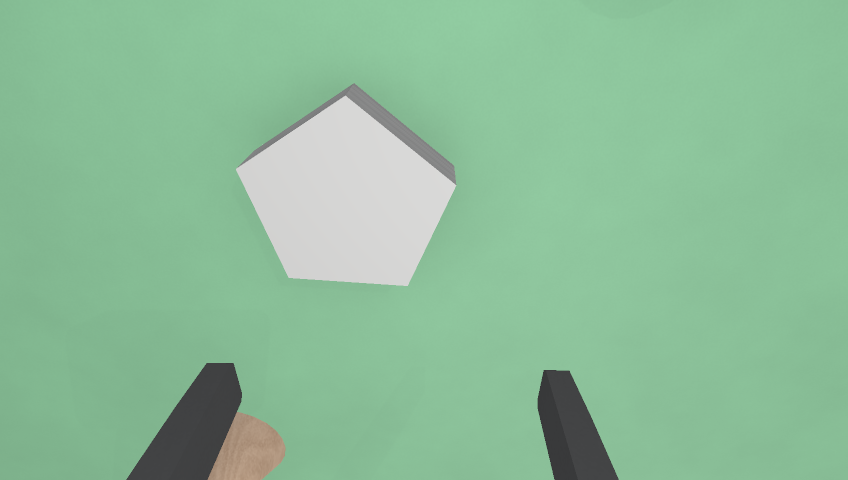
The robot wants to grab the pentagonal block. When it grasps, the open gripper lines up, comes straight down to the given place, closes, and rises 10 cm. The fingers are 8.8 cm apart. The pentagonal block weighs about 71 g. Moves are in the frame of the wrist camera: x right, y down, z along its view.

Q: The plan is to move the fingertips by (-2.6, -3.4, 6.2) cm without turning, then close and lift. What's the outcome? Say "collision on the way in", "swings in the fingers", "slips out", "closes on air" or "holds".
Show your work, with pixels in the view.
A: Open fingertips: (236, 254) and (441, 258)
Their height above the table: 0.8 cm
Way in: clear.
The fingers overlap it by 1.2 cm from their tips.
Width at the pads: 5.6 cm
Once gripped, the pads press on it about 20° from head-on.
Weight: about 71 g
Center of mass: (351, 198), 3.0 cm horizontally from the middle of where it's gripped
The pads can hold that.
Answer: holds

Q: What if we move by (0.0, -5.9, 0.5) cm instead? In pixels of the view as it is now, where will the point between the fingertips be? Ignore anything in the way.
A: (390, 182)

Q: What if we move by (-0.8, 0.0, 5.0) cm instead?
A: (379, 342)

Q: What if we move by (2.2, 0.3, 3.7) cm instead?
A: (454, 360)
